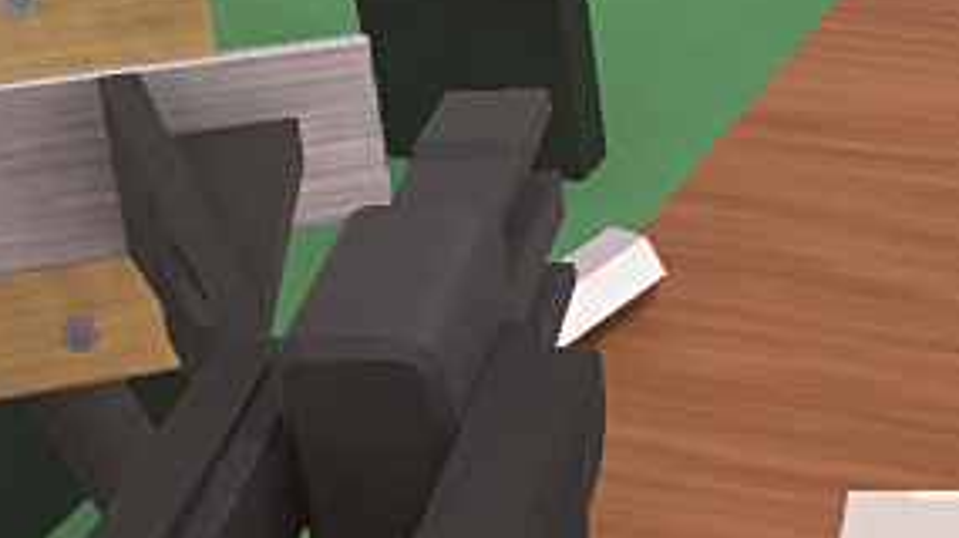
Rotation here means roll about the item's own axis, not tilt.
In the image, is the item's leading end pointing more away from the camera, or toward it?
Away
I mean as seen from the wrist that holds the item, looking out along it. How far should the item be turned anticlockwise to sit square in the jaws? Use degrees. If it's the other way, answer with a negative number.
-3
